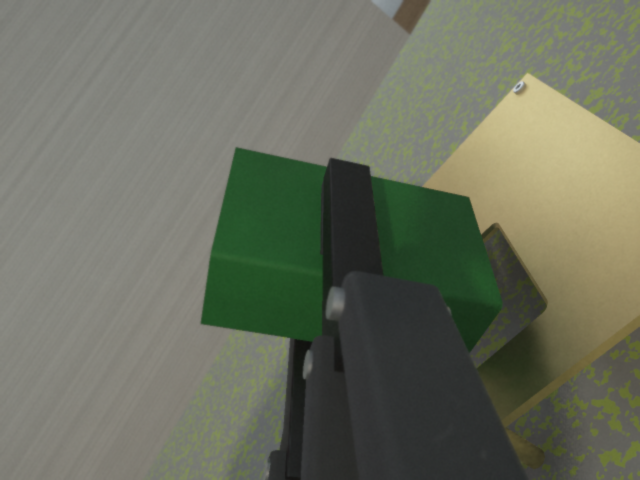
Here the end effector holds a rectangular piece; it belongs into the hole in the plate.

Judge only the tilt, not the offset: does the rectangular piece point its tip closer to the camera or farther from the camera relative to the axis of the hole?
closer
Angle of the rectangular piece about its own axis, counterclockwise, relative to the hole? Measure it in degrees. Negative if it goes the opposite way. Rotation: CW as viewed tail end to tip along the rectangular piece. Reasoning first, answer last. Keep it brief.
Across its tip, its midline runs from (446, 305) to (484, 244)
Matched to the hole, that would run from (448, 311) to (481, 238)
So it's rolled about 12° clockwise
Answer: -12
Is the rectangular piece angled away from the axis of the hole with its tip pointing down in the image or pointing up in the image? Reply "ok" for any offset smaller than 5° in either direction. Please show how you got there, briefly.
Tip at (464, 276)
50 mm back along its center line: (274, 241)
If it were straight, that would be at (310, 165)
The difference has a component of 84.1 px down in the image
At about 4.21 px/mm, that's 84.1 / 4.21 = 20.0 mm
Its tail end leans asin(20.0 / 50) = 24° that way, so its tip points up in the image
Answer: up
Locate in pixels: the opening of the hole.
(483, 290)
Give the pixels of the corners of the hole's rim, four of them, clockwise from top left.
(437, 278), (494, 223), (546, 306), (469, 370)
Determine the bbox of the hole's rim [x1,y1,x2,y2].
[437, 223, 546, 370]
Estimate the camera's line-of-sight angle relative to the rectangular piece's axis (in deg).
66°
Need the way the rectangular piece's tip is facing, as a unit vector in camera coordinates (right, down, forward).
[0.97, 0.18, 0.17]
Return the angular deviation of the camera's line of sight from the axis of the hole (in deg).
56°
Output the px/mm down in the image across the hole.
3.8
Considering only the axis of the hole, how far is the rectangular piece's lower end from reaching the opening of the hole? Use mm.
7.1 mm
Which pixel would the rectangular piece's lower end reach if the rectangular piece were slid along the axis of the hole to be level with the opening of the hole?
(483, 290)
